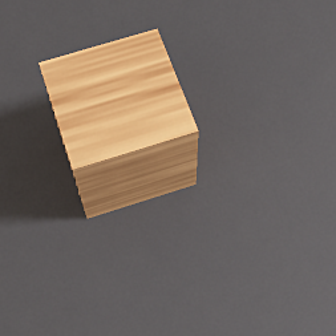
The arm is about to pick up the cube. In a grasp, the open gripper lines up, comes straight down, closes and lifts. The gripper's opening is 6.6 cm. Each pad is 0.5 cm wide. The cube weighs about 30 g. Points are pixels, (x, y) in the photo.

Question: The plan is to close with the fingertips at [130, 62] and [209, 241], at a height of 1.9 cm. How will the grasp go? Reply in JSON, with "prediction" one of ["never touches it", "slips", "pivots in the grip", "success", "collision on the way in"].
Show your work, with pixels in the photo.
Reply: Way in: clear.
The fingers overlap it by 1.8 cm from their tips.
Width at the pads: 3.8 cm
Once gripped, the pads press on it about 10° from head-on.
Weight: about 30 g
Center of mass: [121, 126], 1.1 cm horizontally from the middle of where it's gripped
The pads can hold that.
Answer: {"prediction": "success"}
